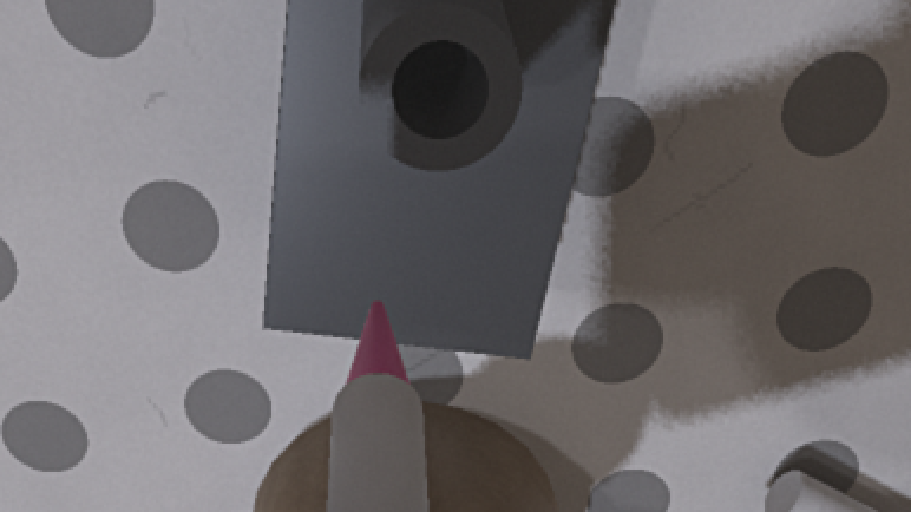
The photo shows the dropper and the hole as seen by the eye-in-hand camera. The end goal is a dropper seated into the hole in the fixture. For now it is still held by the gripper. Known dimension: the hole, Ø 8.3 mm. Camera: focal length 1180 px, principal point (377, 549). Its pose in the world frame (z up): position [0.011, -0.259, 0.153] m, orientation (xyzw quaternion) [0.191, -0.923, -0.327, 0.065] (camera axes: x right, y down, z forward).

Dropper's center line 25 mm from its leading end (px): (377, 459)

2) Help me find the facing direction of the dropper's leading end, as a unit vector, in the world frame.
[0.00, 0.00, -1.00]
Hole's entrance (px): (440, 91)
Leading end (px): (377, 306)

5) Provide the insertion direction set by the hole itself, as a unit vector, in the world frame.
[0.00, 0.00, -1.00]
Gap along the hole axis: 4.2 mm
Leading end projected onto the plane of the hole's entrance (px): (377, 286)

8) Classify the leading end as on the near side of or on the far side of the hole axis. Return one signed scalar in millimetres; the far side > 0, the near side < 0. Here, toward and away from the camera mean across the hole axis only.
+17.9

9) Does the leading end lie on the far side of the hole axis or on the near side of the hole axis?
Far side

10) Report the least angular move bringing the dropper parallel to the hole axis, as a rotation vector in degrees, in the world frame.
[0, 0, 0]

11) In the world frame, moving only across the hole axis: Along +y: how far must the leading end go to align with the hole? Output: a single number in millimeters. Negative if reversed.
-18.8

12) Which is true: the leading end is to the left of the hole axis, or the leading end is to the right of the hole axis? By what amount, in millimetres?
Left, 6.3 mm

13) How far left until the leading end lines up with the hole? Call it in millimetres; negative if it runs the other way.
-6.3
